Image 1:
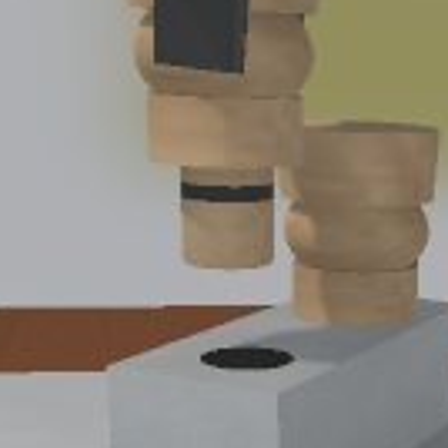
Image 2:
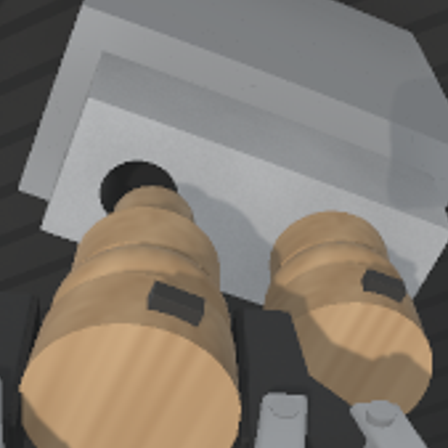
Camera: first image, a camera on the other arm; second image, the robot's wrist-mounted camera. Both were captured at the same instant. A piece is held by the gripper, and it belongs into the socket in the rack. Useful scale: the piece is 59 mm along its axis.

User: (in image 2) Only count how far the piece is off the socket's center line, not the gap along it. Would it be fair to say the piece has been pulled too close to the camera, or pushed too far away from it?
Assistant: pulled
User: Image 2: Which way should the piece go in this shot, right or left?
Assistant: It should go left.
